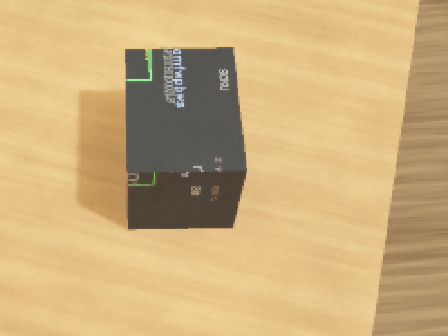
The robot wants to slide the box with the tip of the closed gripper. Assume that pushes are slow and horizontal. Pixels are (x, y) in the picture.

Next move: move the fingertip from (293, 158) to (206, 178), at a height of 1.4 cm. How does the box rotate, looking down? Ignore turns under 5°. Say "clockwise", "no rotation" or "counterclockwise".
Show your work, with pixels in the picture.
In the picture, it goes mostly left.
The center of mass is at (179, 140). Projected to the push's height, it's at (178, 151).
The push's line passes below the center of mass.
Pushing left, below the center of mass, turns it clockwise.
Answer: clockwise
